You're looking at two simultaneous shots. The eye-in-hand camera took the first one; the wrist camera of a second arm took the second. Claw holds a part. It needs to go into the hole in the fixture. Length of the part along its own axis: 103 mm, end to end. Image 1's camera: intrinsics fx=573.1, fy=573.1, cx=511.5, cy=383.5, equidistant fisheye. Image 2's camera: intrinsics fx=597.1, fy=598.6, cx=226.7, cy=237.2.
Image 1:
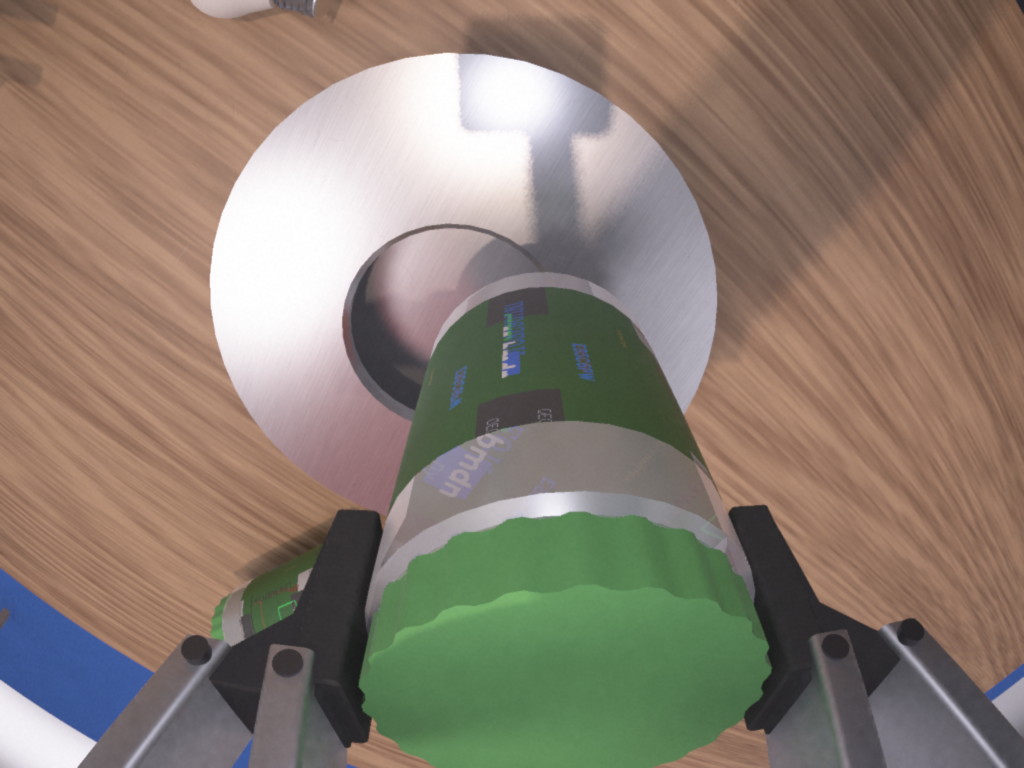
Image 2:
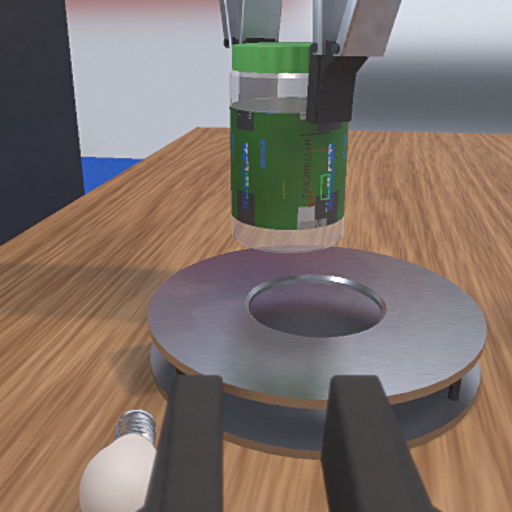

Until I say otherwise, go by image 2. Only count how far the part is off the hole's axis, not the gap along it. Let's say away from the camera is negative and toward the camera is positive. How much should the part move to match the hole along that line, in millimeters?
+22.8 mm
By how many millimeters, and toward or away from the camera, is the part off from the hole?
22.8 mm away from the camera.
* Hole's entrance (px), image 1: (452, 335)
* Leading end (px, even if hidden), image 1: (540, 375)
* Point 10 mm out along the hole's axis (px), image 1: (449, 348)
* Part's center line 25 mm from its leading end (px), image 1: (545, 423)
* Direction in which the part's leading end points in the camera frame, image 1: [0.00, -0.48, 0.87]
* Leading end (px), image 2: (286, 234)
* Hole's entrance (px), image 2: (314, 302)
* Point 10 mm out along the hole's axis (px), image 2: (315, 285)
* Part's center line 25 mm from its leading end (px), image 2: (287, 191)
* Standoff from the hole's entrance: 30.9 mm
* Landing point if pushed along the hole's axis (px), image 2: (285, 284)
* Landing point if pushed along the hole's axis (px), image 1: (536, 331)
